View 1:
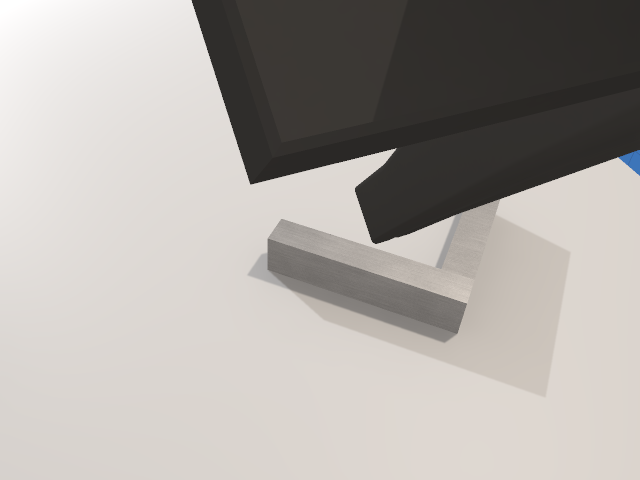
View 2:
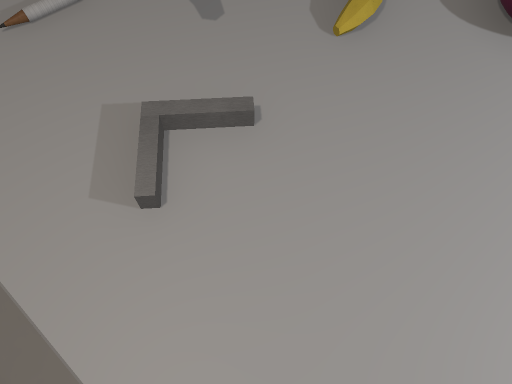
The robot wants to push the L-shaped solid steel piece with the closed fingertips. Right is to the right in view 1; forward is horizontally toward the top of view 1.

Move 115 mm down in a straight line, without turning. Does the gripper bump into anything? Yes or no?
Yes
